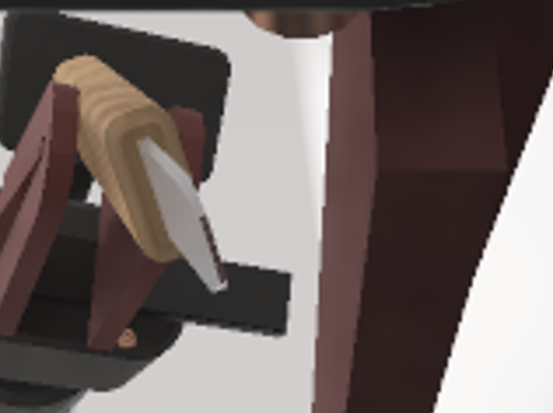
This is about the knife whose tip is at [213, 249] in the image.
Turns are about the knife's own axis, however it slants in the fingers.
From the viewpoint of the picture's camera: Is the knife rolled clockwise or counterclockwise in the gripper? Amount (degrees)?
30° counterclockwise
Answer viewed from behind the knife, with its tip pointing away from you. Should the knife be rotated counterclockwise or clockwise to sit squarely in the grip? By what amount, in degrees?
30° counterclockwise
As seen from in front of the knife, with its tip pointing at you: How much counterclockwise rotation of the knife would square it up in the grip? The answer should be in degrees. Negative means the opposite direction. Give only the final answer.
-30
